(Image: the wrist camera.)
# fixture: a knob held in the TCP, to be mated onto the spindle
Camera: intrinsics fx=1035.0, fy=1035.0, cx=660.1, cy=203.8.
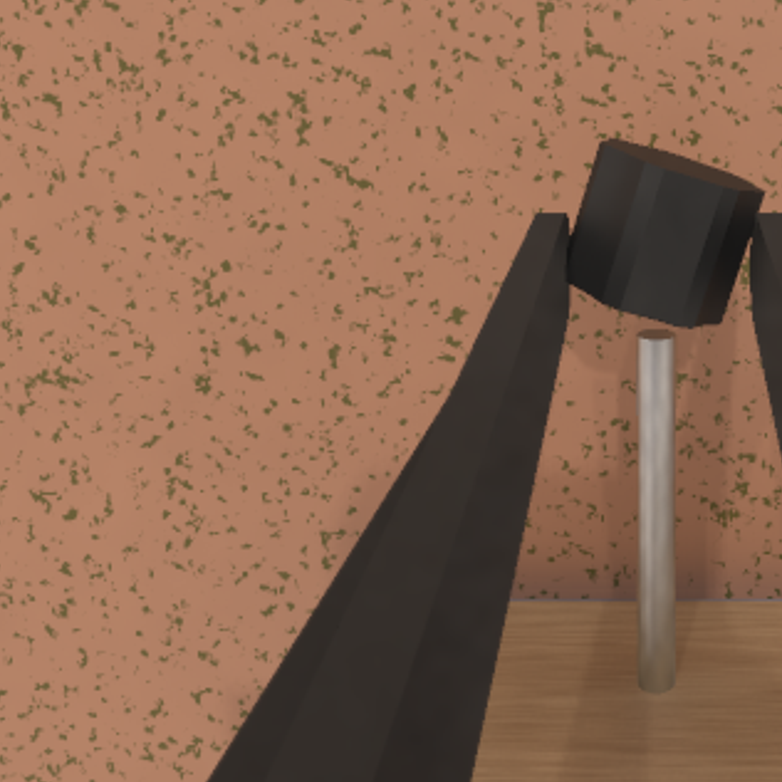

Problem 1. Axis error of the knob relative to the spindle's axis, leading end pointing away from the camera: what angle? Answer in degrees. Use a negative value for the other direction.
0

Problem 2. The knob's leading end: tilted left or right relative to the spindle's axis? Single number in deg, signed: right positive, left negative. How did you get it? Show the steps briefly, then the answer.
Leading end at (640, 296)
20 mm back along its center line: (682, 166)
If it were straight, that would be at (639, 160)
The difference has a component of 42.2 px right
At about 6.96 px/mm, that's 42.2 / 6.96 = 6.1 mm
Its rear end leans asin(6.1 / 20) = 18° that way, so its leading end points left
Final answer: -18

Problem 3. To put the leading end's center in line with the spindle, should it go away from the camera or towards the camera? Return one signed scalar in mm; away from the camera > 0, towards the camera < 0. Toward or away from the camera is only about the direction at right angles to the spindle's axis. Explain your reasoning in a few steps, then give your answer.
Leading end at (640, 296), spindle at (656, 334)
Gap along the axis ≈ 6.4 mm
Pushed straight on, it lands at (640, 337)
Its miss has a component of 3.5 px towards the camera
Scale that way ≈ 1.93 px/mm
Offset = 3.5 / 1.93 = 1.8 mm
Final answer: 1.8
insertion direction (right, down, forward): [0.00, 0.99, 0.16]
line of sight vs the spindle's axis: 74 degrees
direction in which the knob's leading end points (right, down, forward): [-0.30, 0.94, 0.14]
